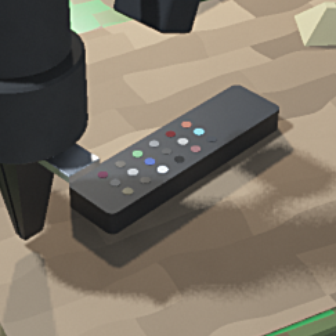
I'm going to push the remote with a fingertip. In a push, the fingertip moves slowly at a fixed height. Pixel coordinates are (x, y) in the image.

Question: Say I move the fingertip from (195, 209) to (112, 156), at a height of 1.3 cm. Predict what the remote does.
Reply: It slides, and turns clockwise by about 30° (seen from above).
